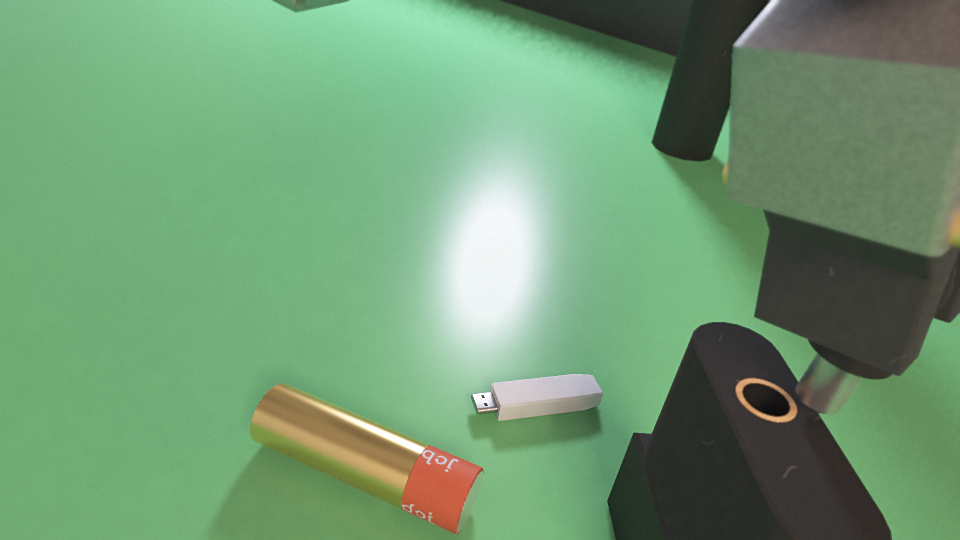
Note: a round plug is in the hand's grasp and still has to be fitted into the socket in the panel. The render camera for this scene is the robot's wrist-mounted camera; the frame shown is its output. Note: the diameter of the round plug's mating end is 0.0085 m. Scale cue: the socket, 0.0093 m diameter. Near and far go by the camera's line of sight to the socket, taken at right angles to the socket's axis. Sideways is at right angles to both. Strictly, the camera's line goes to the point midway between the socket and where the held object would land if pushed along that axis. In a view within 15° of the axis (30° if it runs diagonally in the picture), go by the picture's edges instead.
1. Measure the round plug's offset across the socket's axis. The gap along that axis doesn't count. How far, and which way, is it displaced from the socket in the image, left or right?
8 mm right

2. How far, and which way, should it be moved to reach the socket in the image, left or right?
8 mm left

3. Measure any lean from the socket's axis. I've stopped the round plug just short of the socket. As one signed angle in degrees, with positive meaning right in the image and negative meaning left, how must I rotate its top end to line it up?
-2°
